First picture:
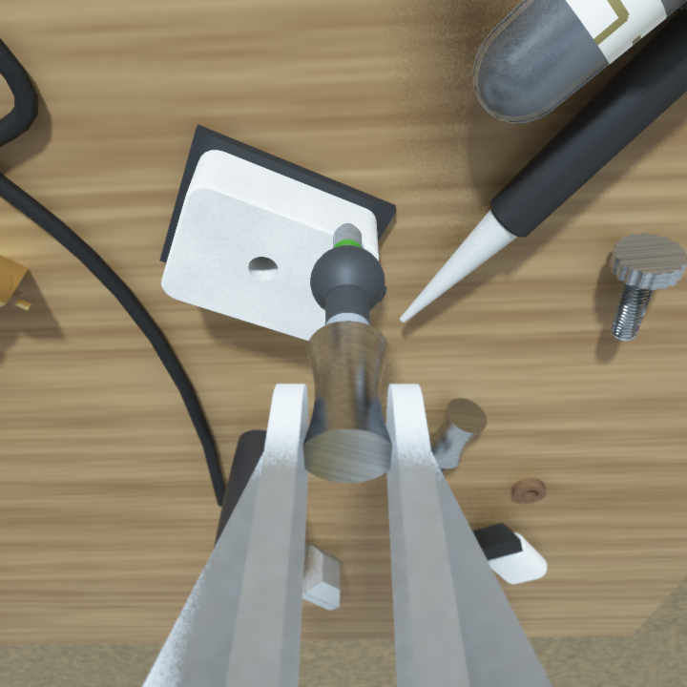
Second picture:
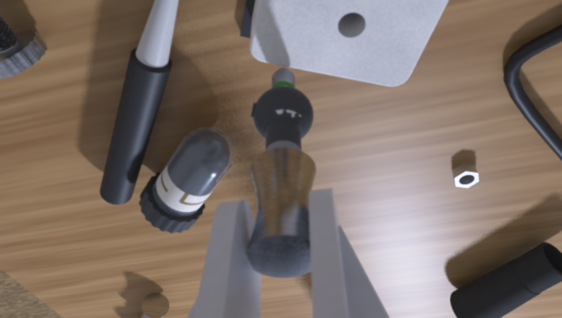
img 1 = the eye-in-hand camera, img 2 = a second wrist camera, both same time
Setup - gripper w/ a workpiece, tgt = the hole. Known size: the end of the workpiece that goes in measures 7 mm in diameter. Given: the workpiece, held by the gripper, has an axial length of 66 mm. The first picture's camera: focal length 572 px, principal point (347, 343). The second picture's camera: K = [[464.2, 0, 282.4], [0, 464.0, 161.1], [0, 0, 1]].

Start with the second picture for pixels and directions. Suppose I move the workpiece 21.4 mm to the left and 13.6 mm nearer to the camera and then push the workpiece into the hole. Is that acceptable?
Not yet. That move goes the wrong way. Move the workpiece 21.4 mm to the right and 13.6 mm nearer to the camera. Then slide it straight in.
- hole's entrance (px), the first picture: (263, 268)
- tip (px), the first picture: (347, 230)
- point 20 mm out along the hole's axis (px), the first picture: (254, 320)
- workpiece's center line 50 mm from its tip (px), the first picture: (347, 383)
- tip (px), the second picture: (283, 73)
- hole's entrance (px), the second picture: (351, 25)
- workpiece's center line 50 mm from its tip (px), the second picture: (283, 198)
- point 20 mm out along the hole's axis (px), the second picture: (359, 65)
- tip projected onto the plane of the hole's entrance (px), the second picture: (283, 73)
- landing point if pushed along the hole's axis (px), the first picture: (347, 230)
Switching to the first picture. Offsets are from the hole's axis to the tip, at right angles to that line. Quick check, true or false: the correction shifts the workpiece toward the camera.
False
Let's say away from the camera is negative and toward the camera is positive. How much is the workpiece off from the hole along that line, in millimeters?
+14.8 mm
